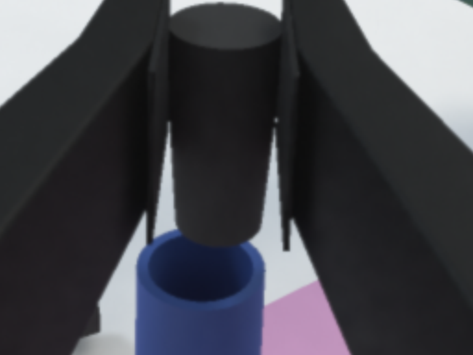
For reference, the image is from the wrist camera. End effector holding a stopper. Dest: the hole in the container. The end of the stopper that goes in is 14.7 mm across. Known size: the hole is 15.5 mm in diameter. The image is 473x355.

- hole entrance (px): [200, 265]
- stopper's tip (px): [218, 219]
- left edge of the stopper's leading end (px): [174, 218]
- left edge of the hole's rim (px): [148, 263]
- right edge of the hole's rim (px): [253, 268]
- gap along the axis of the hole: 9.3 mm
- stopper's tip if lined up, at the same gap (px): [202, 210]
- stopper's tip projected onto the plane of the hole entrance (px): [216, 276]
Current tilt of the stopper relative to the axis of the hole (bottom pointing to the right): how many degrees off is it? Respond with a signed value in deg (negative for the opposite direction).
0
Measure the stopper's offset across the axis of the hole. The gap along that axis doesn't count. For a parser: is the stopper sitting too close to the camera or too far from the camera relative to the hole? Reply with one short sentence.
It is too close to the camera.
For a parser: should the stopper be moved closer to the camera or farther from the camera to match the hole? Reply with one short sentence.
It should be moved farther from the camera.
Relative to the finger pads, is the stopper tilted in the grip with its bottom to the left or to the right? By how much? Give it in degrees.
0°
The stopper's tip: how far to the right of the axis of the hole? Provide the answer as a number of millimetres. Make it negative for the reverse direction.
2.3
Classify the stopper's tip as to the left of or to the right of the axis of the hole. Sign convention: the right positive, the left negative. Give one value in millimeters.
2.3
